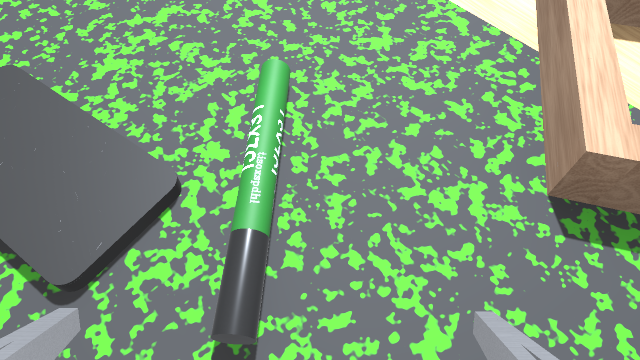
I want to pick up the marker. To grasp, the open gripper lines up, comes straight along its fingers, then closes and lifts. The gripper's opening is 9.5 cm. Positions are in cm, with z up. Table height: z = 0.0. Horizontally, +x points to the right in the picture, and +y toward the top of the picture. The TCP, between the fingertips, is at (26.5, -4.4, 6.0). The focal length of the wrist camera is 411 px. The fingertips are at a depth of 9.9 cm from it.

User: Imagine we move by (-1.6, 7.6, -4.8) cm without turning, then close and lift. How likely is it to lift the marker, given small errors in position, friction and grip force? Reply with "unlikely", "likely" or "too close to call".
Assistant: too close to call

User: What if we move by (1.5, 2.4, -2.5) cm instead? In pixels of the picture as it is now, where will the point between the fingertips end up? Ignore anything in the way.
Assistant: (334, 264)

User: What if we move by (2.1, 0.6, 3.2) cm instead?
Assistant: (376, 243)
